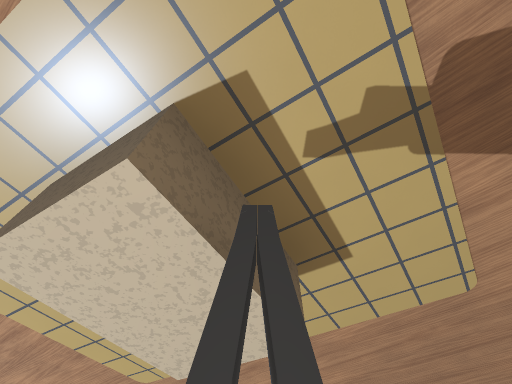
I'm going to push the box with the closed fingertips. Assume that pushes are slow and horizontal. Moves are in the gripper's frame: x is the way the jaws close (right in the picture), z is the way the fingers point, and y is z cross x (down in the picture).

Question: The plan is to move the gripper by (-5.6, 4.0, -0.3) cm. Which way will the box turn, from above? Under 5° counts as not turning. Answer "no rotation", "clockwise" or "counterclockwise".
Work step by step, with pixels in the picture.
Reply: The push goes from (257, 218) to (143, 278).
In the picture, it goes mostly left.
The center of mass is at (176, 263). Projected to the push's height, it's at (167, 290).
The push's line passes above the center of mass.
Pushing left, above the center of mass, turns it counterclockwise.
Answer: counterclockwise

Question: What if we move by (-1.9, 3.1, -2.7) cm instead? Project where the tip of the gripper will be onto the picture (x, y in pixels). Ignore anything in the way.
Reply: (207, 318)

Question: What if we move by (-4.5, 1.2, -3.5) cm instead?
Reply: (123, 313)

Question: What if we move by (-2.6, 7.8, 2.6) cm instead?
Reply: (216, 273)

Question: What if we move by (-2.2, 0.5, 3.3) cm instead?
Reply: (215, 180)

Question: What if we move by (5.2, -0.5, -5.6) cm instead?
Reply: (472, 371)

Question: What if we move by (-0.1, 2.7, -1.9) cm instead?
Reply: (252, 295)

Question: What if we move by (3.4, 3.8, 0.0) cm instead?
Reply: (324, 274)
